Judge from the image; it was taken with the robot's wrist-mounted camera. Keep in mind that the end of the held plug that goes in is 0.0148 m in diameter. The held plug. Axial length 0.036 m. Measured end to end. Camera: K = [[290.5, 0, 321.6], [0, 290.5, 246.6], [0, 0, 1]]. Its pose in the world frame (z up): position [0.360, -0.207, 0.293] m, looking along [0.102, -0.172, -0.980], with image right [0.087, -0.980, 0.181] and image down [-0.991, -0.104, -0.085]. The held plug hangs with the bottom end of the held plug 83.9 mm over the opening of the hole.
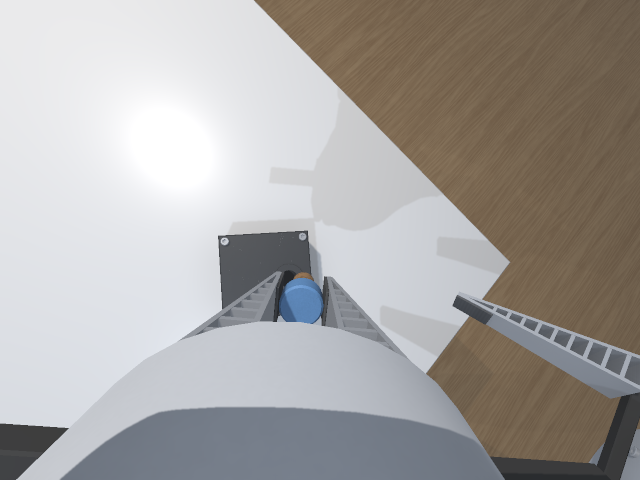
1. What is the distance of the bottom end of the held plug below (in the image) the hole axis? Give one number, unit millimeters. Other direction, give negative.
0.2

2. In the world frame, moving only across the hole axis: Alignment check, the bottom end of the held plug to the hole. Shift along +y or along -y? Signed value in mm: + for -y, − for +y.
-2.6

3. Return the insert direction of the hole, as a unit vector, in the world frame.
[0.00, 0.00, -1.00]

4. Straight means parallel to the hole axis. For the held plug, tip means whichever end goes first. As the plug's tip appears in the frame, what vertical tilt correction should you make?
Tip tilted down

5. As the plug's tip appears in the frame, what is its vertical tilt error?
Tip tilted up

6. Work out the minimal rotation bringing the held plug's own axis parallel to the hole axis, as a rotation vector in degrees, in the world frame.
[7, 17, 0]
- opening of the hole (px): (289, 279)
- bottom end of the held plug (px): (303, 282)
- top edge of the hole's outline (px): (289, 270)
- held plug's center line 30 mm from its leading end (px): (301, 302)
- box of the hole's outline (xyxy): [280, 270, 297, 288]
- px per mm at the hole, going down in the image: 1.2
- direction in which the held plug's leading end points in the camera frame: [-0.03, -0.19, 0.98]
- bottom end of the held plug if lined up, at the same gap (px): (299, 282)
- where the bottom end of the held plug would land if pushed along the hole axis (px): (292, 279)
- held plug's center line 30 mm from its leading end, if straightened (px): (310, 284)
